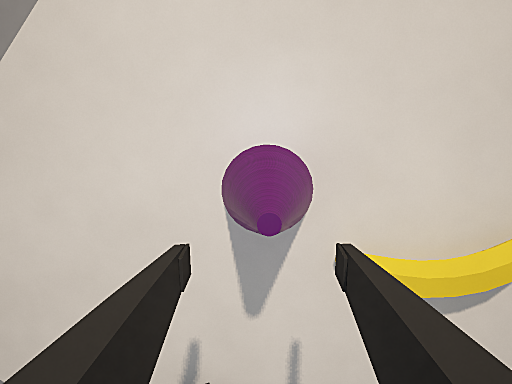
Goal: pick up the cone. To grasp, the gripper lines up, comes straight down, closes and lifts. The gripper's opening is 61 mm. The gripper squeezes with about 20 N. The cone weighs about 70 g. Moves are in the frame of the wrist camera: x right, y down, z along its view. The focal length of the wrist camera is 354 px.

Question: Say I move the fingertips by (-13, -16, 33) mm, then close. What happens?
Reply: It's held firmly, and lifts cleanly.

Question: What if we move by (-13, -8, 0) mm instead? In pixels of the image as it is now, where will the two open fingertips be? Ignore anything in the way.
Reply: (160, 239) and (304, 239)

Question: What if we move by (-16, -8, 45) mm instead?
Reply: (176, 228) and (287, 227)

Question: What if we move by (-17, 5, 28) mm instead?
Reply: (167, 258) and (289, 257)

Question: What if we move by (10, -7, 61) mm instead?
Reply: (225, 227) and (328, 227)

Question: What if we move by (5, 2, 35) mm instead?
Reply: (213, 250) and (330, 249)

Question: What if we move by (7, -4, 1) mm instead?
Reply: (207, 249) and (351, 249)

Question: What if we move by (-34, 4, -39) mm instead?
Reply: (58, 296) and (252, 296)

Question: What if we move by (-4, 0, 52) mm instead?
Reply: (200, 241) and (307, 241)
